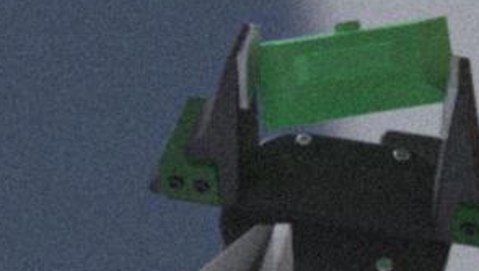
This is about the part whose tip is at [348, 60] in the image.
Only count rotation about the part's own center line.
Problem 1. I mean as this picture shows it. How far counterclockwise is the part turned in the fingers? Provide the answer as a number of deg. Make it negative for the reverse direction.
18

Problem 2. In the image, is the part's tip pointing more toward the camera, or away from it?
toward

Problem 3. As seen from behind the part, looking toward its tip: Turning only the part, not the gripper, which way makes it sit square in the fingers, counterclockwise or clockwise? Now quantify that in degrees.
counterclockwise, 18°
